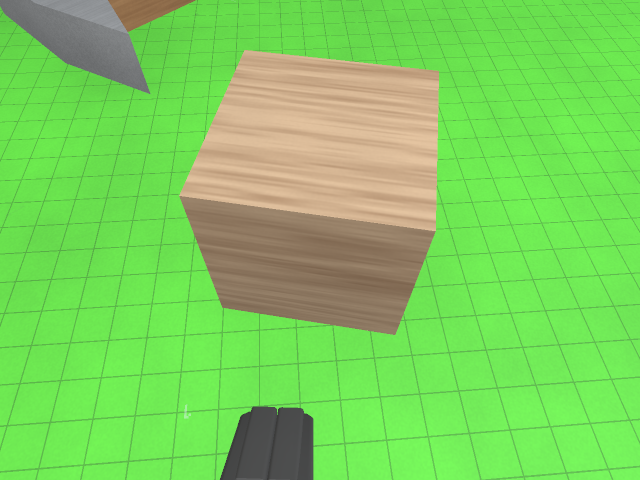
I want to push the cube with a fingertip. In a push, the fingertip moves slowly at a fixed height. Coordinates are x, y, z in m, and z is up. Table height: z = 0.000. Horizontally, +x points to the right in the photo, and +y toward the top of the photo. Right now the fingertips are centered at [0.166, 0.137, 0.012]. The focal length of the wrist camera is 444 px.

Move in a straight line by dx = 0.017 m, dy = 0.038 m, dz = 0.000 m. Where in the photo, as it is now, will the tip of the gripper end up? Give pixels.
[340, 286]

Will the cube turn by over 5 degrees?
Yes
